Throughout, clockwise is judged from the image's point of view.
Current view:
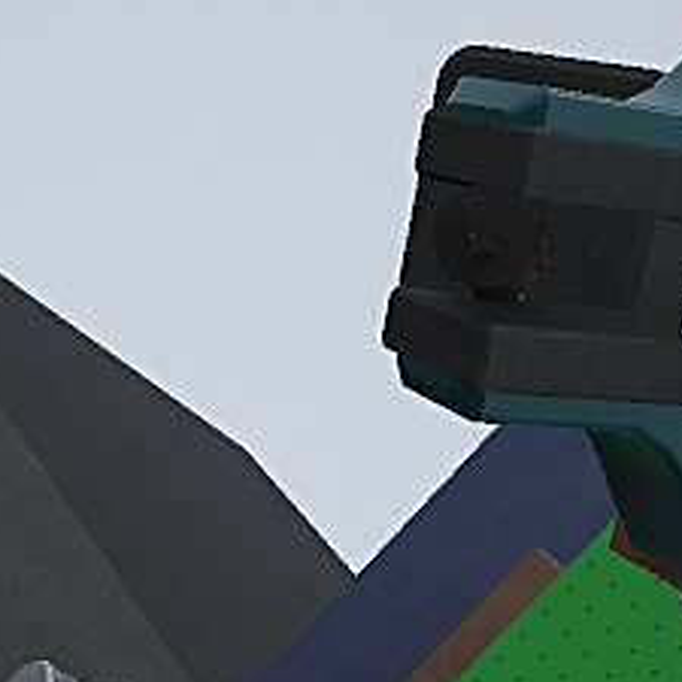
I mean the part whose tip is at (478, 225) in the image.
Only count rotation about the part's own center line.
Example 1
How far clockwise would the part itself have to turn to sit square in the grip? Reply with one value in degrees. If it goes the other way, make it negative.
17.9

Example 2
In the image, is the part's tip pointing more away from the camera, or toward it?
toward

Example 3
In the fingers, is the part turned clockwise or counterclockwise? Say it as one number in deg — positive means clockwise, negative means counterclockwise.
-17.9
